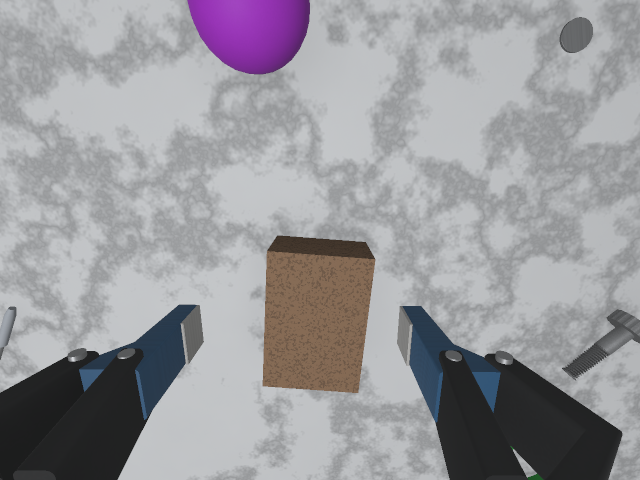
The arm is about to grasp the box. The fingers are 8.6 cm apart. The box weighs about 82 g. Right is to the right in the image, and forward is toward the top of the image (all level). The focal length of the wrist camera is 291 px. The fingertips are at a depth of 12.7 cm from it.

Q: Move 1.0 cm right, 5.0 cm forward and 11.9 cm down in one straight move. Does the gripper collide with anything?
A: Yes

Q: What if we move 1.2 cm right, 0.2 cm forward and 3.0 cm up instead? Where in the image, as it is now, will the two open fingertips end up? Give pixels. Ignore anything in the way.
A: (201, 364) and (456, 366)

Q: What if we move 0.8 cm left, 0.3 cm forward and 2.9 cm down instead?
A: (209, 289) and (370, 289)

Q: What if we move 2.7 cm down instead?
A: (222, 297) and (385, 297)
